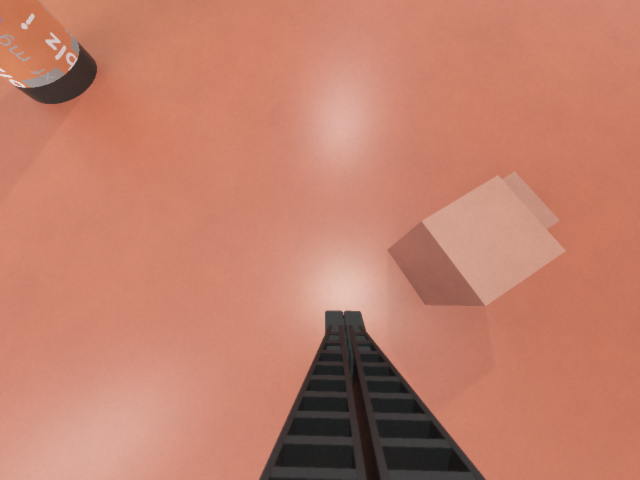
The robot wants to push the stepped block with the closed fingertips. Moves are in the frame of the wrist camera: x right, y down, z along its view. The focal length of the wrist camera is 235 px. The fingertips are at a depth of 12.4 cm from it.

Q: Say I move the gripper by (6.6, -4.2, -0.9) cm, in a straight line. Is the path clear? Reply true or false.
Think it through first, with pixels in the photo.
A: Path of the gripper's tip: (342, 321) to (478, 241)
Height above the table: 2.0 cm to 3.9 cm
After 4.2 cm, a finger hits the stepped block at (430, 270).
Answer: false
